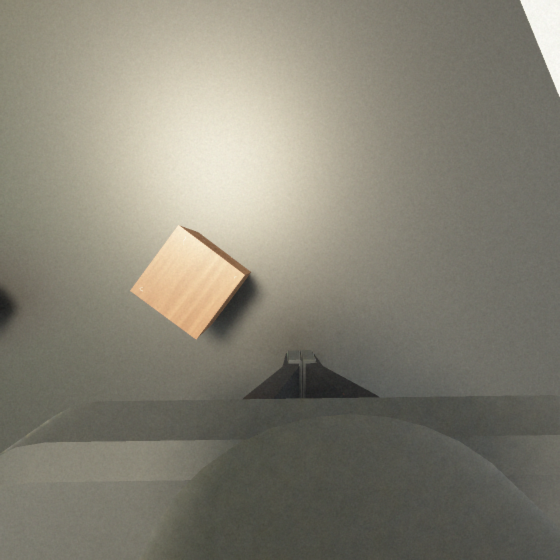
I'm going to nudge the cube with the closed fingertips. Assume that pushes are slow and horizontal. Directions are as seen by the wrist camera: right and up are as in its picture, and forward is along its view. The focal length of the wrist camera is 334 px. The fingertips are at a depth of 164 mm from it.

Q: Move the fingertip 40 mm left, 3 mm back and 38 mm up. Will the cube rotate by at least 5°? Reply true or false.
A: false
